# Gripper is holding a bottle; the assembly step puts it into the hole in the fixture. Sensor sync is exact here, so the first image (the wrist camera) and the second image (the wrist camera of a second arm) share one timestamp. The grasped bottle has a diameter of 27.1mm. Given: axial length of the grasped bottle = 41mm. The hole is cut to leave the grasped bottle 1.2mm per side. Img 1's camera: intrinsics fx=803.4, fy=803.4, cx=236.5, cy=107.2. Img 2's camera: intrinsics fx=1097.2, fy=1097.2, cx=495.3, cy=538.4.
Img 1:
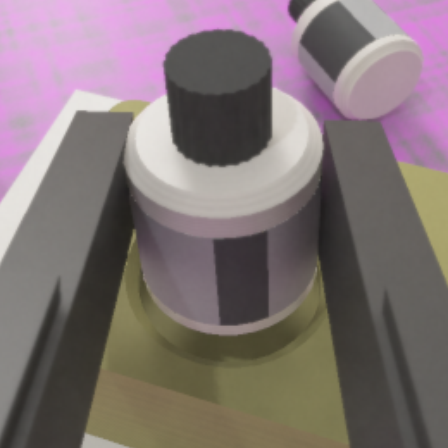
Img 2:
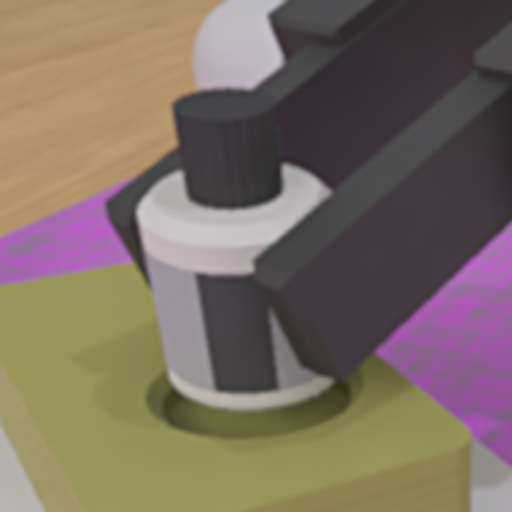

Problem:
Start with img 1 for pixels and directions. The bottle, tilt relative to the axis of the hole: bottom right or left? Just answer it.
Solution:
right
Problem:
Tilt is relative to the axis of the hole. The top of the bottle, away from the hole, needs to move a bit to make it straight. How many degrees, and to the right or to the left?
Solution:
4° to the right
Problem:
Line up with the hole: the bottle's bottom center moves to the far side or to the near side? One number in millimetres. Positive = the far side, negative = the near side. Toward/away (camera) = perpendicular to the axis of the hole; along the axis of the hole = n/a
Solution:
1.0
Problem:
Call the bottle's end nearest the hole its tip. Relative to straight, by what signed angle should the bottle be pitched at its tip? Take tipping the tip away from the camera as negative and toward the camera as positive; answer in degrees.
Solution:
-4°
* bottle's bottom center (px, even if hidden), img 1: (230, 268)
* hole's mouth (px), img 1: (230, 270)
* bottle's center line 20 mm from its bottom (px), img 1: (224, 178)
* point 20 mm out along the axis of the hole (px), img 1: (234, 190)
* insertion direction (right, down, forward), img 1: [-0.03, 0.72, 0.70]
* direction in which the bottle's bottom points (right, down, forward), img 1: [0.03, 0.76, 0.65]
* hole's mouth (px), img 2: (256, 387)
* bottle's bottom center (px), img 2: (260, 372)
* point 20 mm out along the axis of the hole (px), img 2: (241, 263)
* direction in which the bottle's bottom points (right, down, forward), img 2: [-0.02, 0.77, 0.64]
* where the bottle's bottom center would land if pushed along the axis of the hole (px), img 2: (261, 385)
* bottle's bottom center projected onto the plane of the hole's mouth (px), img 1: (230, 276)
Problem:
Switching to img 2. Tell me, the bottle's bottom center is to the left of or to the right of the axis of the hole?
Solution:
right
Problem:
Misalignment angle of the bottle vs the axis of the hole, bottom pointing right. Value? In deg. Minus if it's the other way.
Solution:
1
